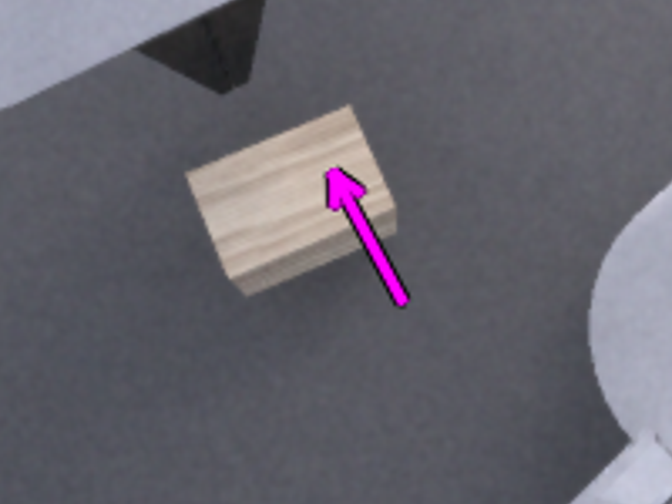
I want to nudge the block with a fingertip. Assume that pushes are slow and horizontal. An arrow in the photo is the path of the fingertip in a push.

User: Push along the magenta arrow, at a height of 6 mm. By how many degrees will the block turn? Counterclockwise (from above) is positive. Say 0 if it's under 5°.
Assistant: 36
